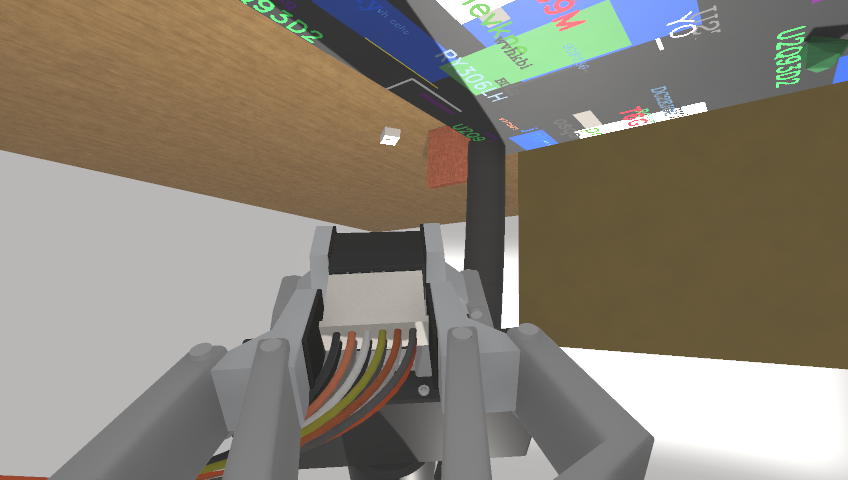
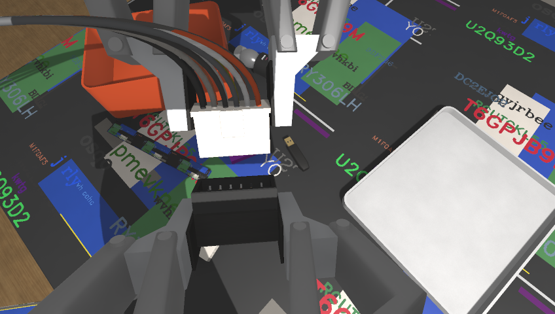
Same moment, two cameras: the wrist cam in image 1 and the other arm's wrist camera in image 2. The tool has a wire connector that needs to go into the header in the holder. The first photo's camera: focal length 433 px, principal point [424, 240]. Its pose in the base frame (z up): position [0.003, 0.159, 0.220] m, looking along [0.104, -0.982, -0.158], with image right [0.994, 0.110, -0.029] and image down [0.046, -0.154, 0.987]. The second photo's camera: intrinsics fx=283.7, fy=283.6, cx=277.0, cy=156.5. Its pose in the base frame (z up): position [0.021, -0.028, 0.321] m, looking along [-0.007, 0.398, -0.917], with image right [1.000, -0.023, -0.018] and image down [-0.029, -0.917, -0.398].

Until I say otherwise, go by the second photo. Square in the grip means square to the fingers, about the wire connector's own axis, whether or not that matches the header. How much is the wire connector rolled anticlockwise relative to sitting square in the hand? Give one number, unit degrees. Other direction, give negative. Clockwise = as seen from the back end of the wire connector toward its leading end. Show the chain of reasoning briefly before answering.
Across its leading end, its midline runs from [201, 152] to [269, 147]
Square in the fingers, that would run from [201, 152] to [269, 147]
So it's rolled about 0°
=> 0

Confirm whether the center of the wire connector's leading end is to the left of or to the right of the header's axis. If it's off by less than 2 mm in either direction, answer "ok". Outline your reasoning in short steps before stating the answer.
Leading end at [235, 150], header at [235, 182]
Gap along the axis ≈ 11.3 mm
Pushed straight in, it lands at [237, 175]
Its miss has a component of 2.8 px to the right
Scale that way ≈ 2.42 px/mm
Offset = 2.8 / 2.42 = 1.2 mm
=> ok

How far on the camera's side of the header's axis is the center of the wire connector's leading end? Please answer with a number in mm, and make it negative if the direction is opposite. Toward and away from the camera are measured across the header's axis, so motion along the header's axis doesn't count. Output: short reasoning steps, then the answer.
The second photo: leading end at [235, 150], header at [235, 182]
The first photo: leading end at [376, 283], header at [377, 284]
Let g be the gap along the axis, d the offset away from the second photo's camera, and s the offset to the right in the second photo
s ≈ 1.2 mm
In the second photo it looks 13.8 mm out along the axis: 0.93 g + 0.37 d = 13.8
In the first photo it looks -0.2 mm out along the axis: 0.61 g - 0.78 d - 0.13 s = -0.2
Solving: g = 11.3 mm, d = 8.9 mm
=> -8.9

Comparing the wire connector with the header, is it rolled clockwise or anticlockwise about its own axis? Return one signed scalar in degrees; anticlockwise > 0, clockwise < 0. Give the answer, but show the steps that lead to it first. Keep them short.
Across its leading end, its midline runs from [201, 152] to [269, 147]
Matched to the header, that would run from [201, 151] to [269, 148]
So it's rolled about 1° anticlockwise
=> 1

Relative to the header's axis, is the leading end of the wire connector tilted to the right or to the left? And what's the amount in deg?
right, 1 degree

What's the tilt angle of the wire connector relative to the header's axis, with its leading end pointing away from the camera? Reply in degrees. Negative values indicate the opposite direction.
11

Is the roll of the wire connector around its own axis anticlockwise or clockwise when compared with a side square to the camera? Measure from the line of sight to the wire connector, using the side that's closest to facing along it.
clockwise
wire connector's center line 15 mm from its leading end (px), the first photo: [376, 323]
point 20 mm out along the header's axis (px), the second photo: [231, 134]
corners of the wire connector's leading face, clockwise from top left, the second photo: [203, 146], [267, 142], [270, 153], [199, 158]
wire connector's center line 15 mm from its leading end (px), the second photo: [232, 116]
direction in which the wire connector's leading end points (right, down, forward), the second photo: [0.01, 0.88, 0.47]
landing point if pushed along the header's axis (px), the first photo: [377, 263]

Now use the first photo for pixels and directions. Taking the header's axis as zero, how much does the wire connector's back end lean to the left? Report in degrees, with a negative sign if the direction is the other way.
-1
